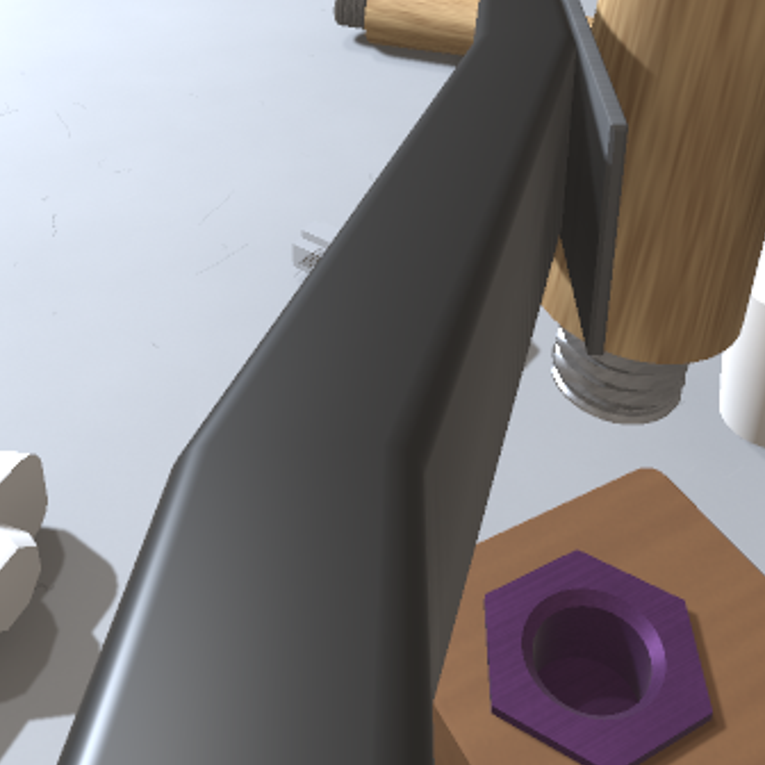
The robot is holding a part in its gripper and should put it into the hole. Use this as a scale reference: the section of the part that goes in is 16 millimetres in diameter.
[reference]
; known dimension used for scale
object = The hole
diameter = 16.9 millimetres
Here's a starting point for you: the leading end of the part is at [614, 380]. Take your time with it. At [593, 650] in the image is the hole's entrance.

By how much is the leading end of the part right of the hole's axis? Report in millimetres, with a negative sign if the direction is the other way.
-2.5

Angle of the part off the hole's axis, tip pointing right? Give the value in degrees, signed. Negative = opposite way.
-4

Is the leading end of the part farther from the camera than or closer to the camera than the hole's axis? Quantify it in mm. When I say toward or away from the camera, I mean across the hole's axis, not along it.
2.0 mm closer

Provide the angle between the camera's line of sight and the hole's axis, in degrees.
37

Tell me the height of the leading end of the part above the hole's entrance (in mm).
51.1

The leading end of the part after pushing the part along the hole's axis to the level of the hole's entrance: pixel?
[573, 658]
